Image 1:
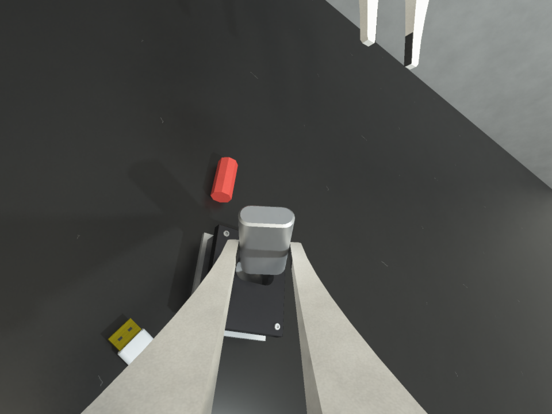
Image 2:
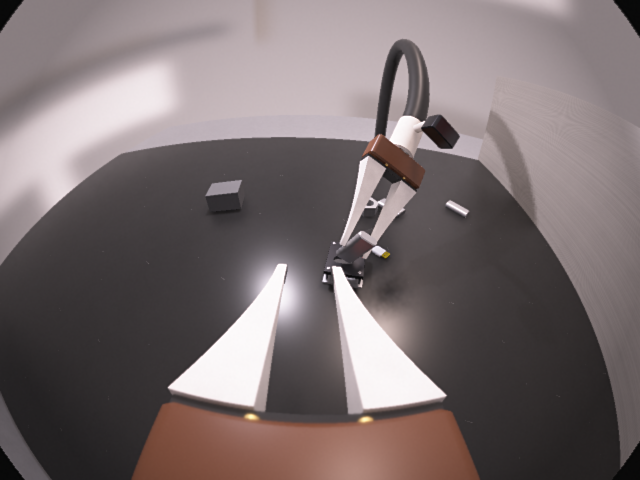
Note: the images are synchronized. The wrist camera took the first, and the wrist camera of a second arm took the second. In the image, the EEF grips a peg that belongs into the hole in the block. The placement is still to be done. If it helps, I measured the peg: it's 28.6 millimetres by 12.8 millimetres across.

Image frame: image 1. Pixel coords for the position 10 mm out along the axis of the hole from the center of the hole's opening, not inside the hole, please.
(263, 269)
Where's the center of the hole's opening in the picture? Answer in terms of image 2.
(343, 259)
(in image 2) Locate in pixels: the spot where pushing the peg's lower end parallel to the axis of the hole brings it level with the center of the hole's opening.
(343, 261)
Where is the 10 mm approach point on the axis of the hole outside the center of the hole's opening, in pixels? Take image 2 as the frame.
(344, 255)
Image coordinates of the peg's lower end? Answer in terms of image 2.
(344, 256)
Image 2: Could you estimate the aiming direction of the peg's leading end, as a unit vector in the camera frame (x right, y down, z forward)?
[-0.48, 0.47, 0.74]
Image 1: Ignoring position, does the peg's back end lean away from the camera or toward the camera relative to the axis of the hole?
toward
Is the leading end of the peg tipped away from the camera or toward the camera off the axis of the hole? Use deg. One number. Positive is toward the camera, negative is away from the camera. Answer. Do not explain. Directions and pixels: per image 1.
-24
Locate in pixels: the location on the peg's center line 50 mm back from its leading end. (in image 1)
(266, 221)
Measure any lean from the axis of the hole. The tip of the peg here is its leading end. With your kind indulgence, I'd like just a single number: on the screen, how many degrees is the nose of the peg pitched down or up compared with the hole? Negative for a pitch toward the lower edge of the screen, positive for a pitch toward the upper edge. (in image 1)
-23°
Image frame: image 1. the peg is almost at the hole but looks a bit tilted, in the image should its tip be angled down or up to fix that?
its tip should be angled up.
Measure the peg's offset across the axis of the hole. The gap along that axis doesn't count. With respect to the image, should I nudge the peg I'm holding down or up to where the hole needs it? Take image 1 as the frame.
down
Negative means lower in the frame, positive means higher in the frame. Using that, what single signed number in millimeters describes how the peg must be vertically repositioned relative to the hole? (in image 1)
-2.2 mm
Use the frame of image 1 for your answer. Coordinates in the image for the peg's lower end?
(262, 265)
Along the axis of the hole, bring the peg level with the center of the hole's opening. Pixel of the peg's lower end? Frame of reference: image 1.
(255, 269)
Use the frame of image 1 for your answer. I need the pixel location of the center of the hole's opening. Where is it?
(255, 272)
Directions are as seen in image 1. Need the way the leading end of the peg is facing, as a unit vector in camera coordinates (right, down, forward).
[-0.07, 0.61, 0.79]
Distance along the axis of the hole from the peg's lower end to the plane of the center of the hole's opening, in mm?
8.9 mm
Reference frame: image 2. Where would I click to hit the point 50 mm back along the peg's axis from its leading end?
(366, 240)
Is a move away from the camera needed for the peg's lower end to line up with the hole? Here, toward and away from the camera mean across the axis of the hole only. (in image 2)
yes
